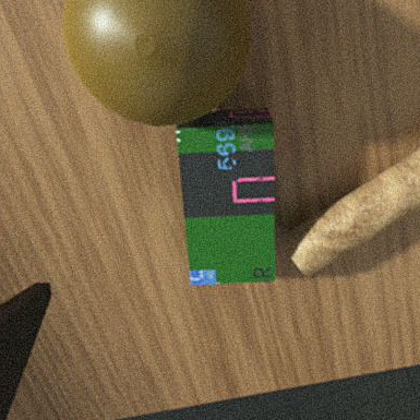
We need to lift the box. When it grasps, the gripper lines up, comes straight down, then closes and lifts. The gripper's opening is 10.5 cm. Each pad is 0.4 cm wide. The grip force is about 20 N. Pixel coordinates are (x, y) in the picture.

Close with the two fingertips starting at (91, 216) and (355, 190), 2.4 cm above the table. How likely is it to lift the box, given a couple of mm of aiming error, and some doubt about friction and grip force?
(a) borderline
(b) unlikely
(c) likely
a
